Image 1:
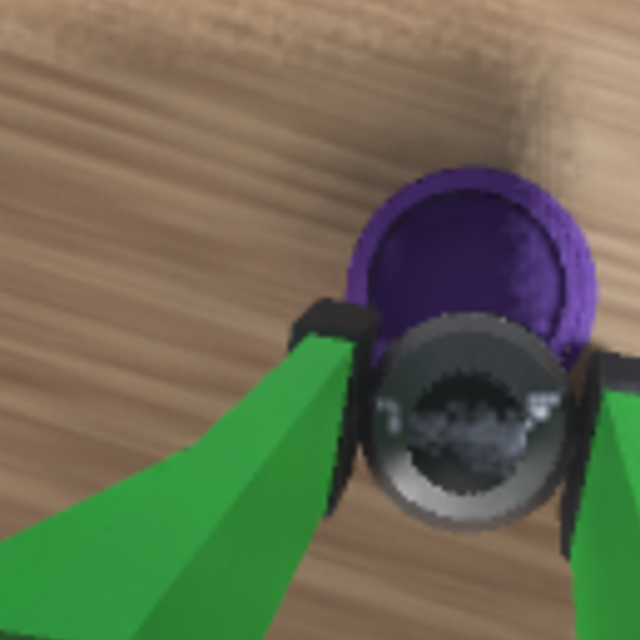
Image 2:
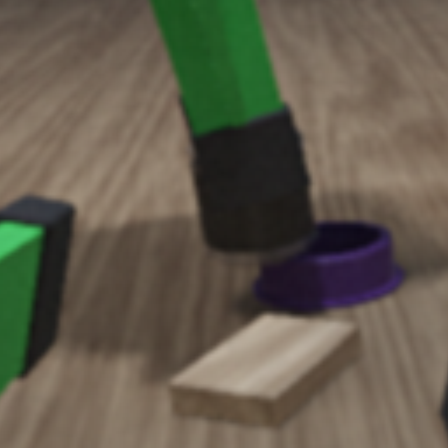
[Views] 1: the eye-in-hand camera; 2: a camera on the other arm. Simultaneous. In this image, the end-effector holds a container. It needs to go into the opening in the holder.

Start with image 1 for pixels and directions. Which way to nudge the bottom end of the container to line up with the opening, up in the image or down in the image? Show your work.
Leading end at (472, 404), opening at (466, 289)
Gap along the axis ≈ 1.0 mm
Pushed straight in, it lands at (473, 404)
Its miss has a component of 115.2 px down in the image
Scale that way ≈ 7.21 px/mm
Offset = 115.2 / 7.21 = 16.0 mm
So: Up
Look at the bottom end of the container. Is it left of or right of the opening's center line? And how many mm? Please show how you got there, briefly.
Leading end at (472, 404), opening at (466, 289)
Gap along the axis ≈ 1.0 mm
Pushed straight in, it lands at (473, 404)
Its miss has a component of 7.1 px right
Scale that way ≈ 7.2 px/mm
Offset = 7.1 / 7.2 = 1.0 mm
So: 1.0 mm right
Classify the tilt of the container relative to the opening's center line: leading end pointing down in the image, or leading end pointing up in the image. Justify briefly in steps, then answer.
Leading end at (472, 404)
30 mm back along its center line: (468, 427)
If it were straight, that would be at (453, 413)
The difference has a component of 13.8 px down in the image
At about 8.59 px/mm, that's 13.8 / 8.59 = 1.6 mm
Its back end leans asin(1.6 / 30) = 3° that way, so its leading end points up in the image
So: Up
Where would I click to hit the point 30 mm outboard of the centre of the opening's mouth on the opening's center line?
(445, 276)
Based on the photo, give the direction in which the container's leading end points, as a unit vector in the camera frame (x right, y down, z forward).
[-0.04, -0.06, 1.00]
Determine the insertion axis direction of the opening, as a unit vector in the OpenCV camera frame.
[0.01, -0.01, 1.00]
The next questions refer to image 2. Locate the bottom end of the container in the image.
(261, 248)
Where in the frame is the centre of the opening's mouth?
(324, 239)
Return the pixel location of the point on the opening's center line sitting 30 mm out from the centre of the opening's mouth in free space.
(312, 115)
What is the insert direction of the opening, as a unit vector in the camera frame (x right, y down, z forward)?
[0.09, 0.94, 0.32]
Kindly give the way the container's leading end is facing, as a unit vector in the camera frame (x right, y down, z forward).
[0.12, 0.91, 0.39]
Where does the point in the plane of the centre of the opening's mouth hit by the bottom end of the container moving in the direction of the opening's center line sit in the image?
(262, 253)
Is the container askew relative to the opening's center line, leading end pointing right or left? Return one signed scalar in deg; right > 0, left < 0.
2
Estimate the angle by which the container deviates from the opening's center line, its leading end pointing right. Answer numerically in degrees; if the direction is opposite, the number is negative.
2
